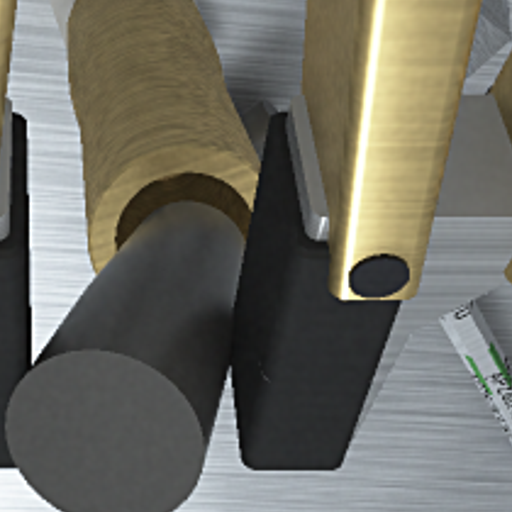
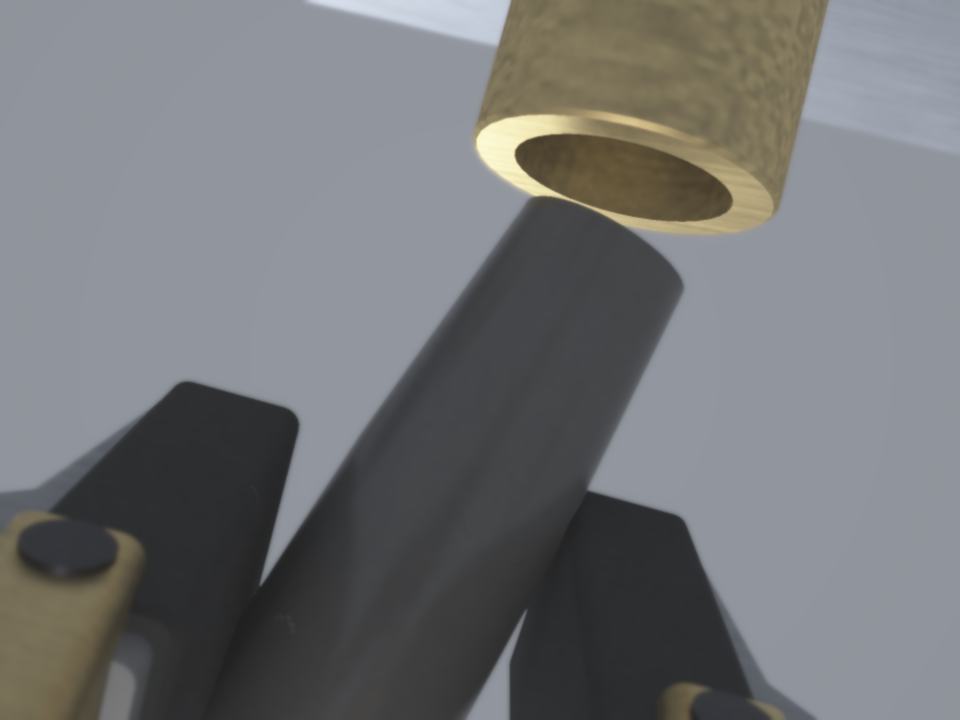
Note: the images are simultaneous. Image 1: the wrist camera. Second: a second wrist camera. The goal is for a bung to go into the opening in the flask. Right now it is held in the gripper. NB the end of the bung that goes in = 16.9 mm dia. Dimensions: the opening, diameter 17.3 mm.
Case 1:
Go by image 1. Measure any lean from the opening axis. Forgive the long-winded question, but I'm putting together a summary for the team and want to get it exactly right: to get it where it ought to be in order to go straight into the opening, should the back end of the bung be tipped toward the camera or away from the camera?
Away
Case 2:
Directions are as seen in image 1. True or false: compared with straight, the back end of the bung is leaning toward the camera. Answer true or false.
true
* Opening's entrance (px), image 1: (184, 238)
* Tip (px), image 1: (189, 256)
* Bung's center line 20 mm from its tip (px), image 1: (156, 327)
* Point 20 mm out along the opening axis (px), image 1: (203, 311)
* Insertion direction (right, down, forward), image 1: [0.02, -0.48, 0.88]
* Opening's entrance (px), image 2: (621, 181)
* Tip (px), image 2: (603, 249)
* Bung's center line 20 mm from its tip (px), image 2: (469, 473)
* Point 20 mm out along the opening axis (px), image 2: (557, 429)
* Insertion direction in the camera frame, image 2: [0.26, -0.96, 0.13]
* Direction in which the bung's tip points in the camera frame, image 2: [0.51, -0.84, 0.17]
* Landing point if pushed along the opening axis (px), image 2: (621, 180)
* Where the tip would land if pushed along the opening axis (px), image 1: (184, 238)
